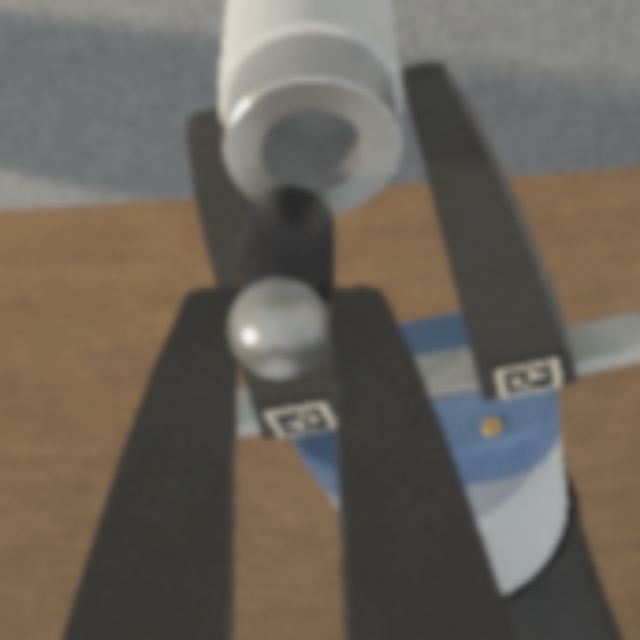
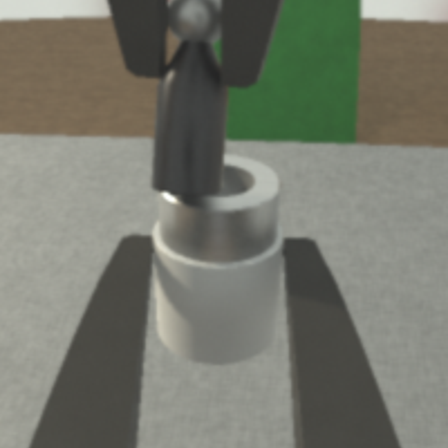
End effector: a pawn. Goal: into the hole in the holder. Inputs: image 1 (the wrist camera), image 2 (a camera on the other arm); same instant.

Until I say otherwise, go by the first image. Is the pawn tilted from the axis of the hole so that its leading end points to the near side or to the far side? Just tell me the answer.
Far side

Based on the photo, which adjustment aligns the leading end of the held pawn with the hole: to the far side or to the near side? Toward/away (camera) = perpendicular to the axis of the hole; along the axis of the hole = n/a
Near side

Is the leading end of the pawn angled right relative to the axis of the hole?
Yes

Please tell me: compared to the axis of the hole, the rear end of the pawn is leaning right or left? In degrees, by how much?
Left, 2°
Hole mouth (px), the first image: [312, 151]
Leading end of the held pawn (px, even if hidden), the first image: [289, 227]
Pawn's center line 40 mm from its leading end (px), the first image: [278, 334]
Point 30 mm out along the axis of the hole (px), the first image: [316, 279]
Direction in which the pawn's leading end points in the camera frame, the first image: [0.04, -0.29, 0.96]
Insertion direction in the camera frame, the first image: [0.00, -0.60, 0.80]
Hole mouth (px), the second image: [219, 179]
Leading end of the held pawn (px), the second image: [186, 191]
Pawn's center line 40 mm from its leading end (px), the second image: [198, 7]
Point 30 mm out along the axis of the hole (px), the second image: [221, 57]
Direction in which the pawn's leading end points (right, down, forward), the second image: [-0.07, 0.99, 0.09]
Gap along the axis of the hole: 3.3 mm
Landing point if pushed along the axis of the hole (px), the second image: [186, 204]
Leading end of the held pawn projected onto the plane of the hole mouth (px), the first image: [289, 214]
